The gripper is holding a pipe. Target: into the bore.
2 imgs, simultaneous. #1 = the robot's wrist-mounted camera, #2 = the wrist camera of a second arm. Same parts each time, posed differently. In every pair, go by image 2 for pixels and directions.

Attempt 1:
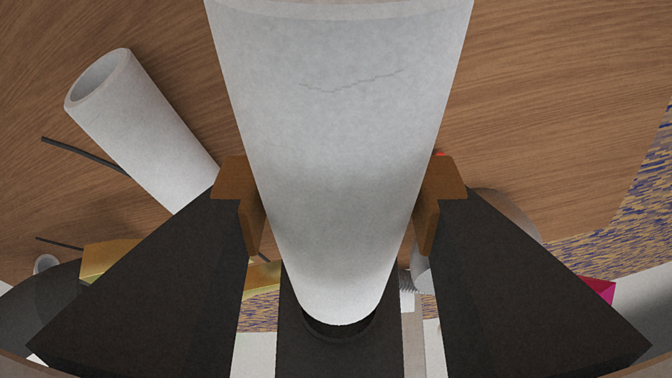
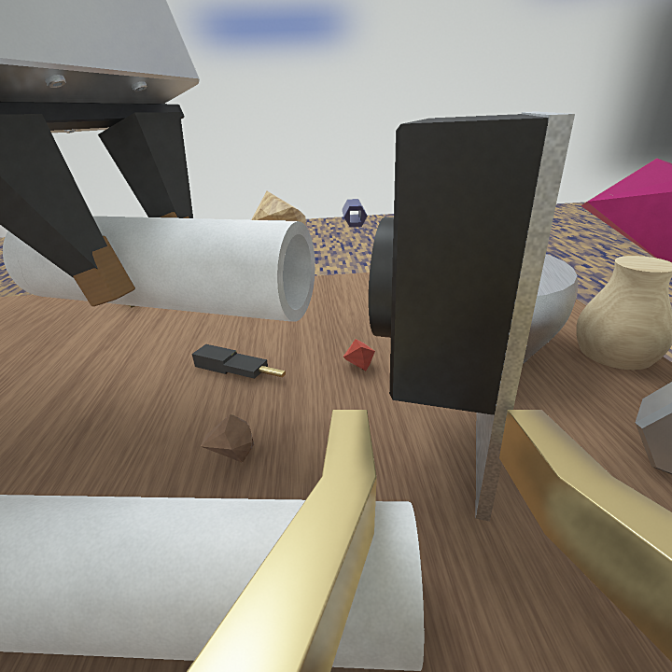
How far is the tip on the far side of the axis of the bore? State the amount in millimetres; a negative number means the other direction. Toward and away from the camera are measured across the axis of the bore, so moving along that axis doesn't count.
0.0
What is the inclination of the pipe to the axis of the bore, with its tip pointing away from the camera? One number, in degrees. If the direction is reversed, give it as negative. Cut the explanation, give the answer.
0.0
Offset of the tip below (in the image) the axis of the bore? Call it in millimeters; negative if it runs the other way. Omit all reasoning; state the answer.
0.0
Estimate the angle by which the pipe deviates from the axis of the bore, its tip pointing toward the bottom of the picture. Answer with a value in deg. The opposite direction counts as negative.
0.0
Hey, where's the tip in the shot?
(298, 272)
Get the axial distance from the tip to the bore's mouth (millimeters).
29.1

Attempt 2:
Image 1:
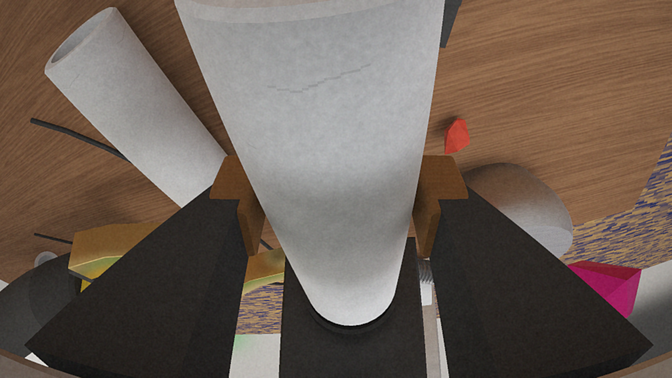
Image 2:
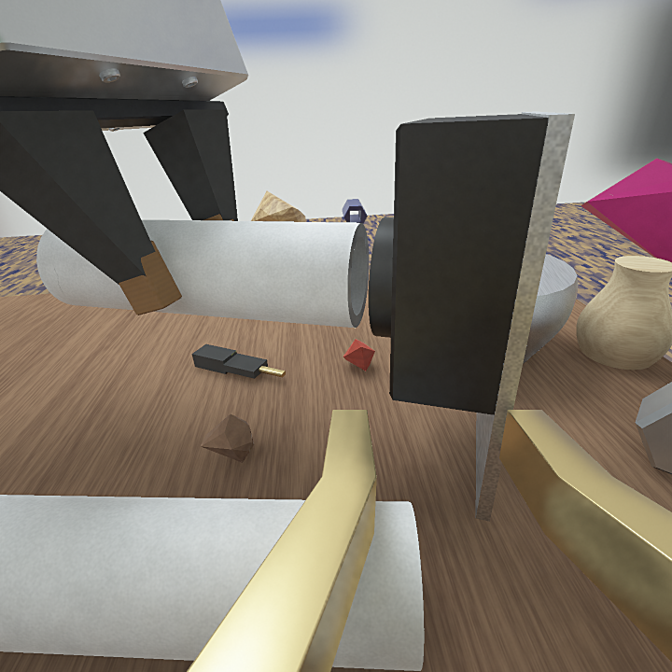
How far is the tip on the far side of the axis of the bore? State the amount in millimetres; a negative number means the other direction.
0.0
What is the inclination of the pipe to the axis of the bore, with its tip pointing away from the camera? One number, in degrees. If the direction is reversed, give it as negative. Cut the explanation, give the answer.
2.0
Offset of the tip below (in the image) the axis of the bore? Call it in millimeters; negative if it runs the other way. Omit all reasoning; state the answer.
0.0
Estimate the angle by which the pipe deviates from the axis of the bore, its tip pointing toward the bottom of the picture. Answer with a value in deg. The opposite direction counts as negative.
-0.9
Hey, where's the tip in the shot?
(359, 276)
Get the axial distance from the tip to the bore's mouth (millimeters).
7.3

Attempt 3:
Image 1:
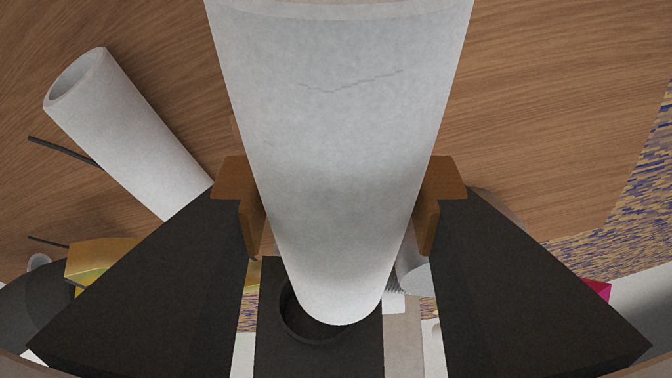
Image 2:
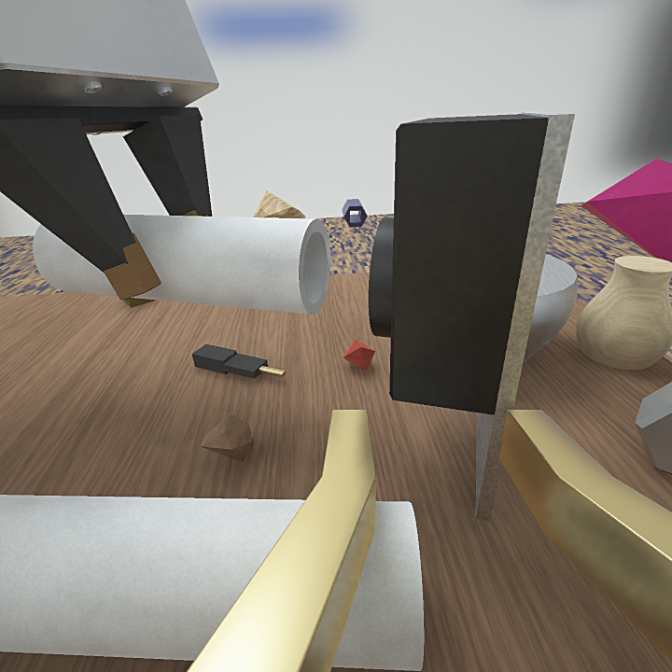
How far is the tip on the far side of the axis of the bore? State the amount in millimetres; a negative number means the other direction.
9.3
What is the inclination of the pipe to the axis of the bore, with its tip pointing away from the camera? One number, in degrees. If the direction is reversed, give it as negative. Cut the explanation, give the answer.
0.0
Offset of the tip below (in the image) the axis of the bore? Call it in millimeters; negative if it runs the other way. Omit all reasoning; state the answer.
-2.0
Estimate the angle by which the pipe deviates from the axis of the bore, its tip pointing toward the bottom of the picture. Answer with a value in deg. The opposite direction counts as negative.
0.0
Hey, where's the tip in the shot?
(316, 267)
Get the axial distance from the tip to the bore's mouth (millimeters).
25.9

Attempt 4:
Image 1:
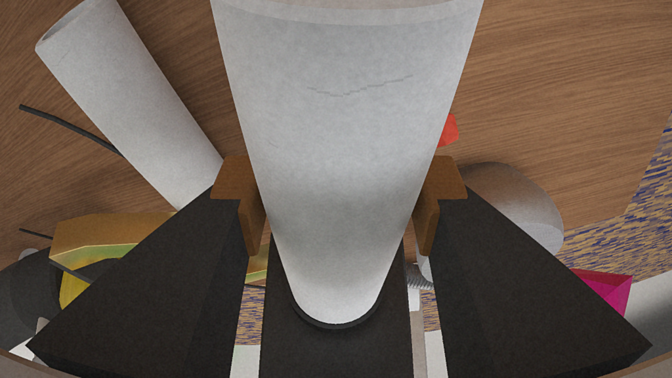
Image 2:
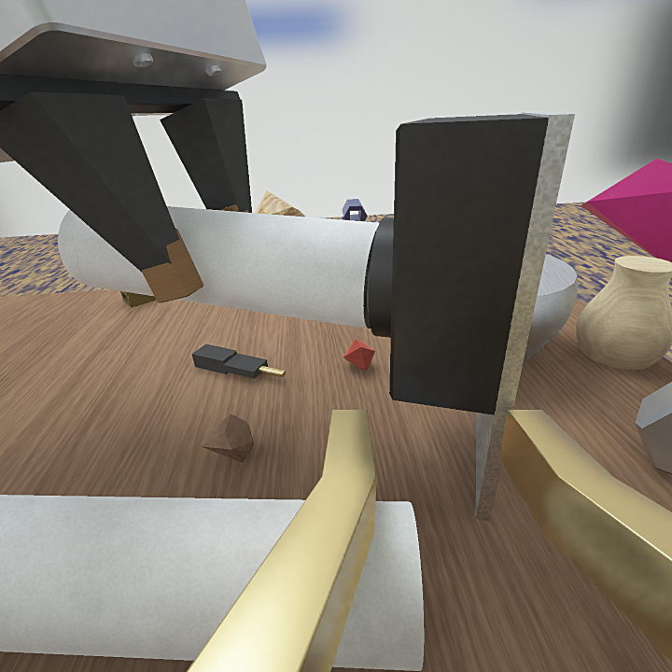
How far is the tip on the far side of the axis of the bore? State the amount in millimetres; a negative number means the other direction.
0.1
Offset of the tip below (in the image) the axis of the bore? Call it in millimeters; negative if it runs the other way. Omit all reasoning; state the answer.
-0.2
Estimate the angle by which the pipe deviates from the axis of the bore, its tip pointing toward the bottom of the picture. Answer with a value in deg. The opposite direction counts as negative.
2.9
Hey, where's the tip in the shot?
(376, 277)
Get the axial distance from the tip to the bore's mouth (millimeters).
1.6
